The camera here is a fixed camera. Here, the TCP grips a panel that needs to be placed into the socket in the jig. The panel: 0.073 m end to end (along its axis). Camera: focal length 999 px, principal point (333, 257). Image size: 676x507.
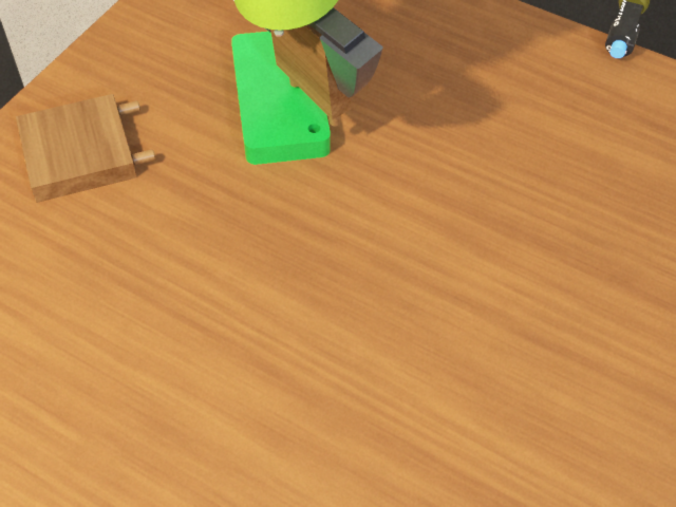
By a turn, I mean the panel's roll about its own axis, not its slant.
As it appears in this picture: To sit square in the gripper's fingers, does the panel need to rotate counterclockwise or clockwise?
counterclockwise
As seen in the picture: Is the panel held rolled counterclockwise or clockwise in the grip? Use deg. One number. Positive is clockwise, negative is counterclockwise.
+5
